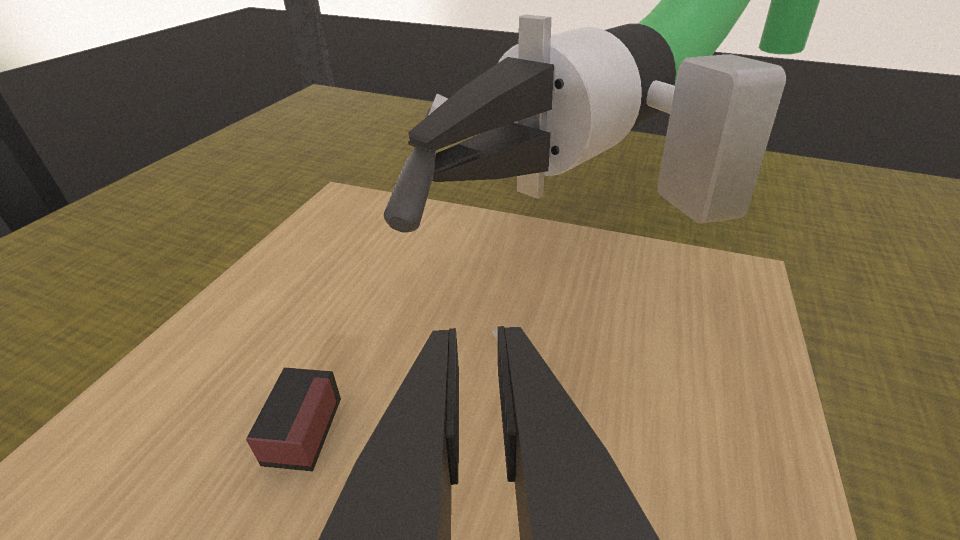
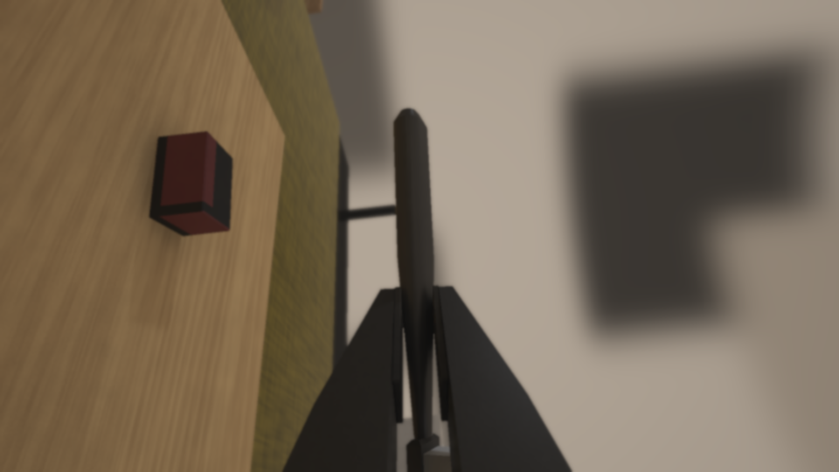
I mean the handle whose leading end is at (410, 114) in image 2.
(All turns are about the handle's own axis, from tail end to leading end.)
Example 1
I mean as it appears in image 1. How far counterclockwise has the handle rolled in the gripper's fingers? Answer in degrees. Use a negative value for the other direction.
-26
